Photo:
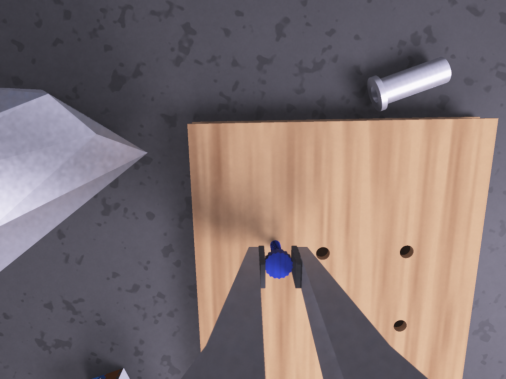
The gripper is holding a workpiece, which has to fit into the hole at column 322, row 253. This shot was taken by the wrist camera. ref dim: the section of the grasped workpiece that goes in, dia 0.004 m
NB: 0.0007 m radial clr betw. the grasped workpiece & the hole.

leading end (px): (275, 244)
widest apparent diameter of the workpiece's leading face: 10 px
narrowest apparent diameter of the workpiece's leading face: 10 px
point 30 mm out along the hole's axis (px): (342, 294)
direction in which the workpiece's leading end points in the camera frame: [0.00, -0.23, 0.97]
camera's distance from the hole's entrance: 14.4 cm
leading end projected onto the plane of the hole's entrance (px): (275, 243)
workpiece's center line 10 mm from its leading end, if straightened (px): (277, 255)
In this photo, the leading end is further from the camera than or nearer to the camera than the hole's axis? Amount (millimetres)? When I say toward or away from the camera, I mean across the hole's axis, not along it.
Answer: 10.0 mm nearer
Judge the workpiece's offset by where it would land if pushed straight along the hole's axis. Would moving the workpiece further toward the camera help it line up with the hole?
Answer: No
